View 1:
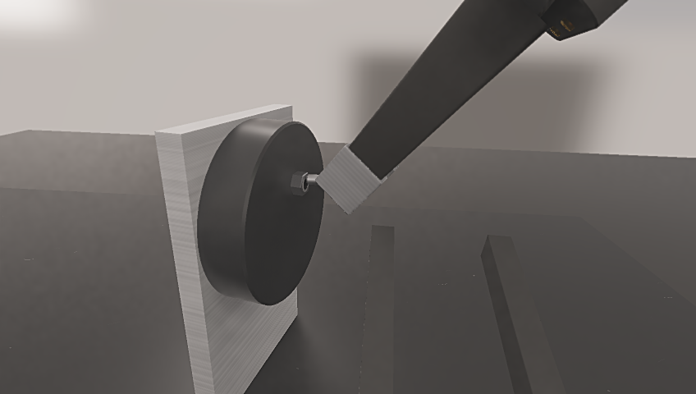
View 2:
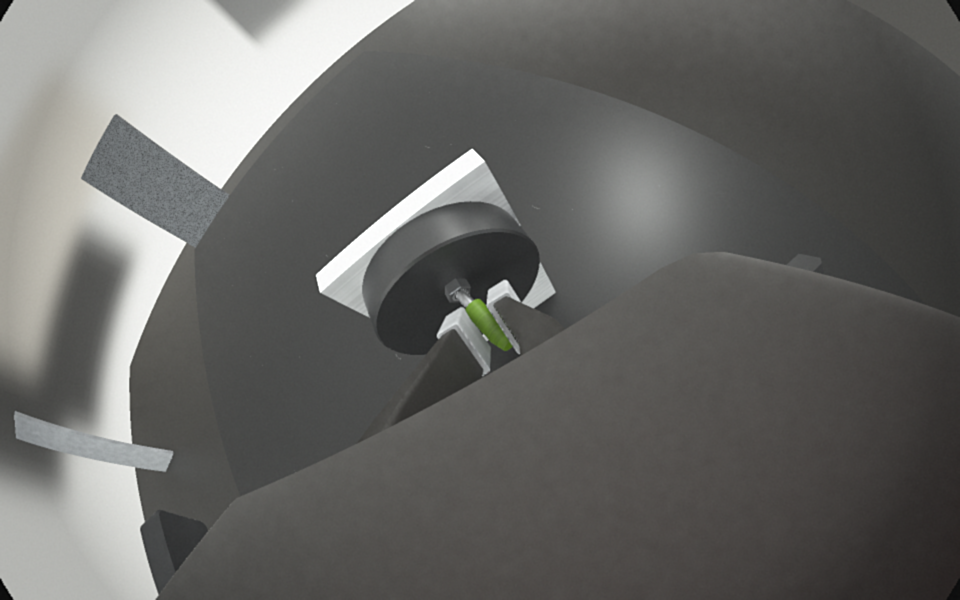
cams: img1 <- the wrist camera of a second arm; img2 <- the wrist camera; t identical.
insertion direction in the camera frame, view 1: [-0.95, -0.13, 0.27]
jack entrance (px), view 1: (305, 184)
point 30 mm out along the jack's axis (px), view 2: (489, 344)
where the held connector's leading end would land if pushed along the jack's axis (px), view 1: (306, 179)
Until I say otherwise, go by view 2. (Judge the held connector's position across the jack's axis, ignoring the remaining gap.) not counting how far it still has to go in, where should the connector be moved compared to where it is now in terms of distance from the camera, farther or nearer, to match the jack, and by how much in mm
farther, 2.6 mm
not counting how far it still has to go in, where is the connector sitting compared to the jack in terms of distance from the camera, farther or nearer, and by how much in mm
nearer, 2.6 mm
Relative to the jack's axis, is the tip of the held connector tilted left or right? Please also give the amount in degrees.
left, 11°
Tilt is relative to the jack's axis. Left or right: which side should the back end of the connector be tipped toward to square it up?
Left
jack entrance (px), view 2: (460, 295)
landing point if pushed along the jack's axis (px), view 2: (459, 292)
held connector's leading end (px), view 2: (459, 293)
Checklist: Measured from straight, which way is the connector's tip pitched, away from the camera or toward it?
The tip is pitched 3° away from the camera.
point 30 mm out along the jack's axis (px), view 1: (360, 191)
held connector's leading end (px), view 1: (306, 179)
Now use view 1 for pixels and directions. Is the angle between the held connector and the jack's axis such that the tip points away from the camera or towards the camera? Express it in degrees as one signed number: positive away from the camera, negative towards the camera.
-10
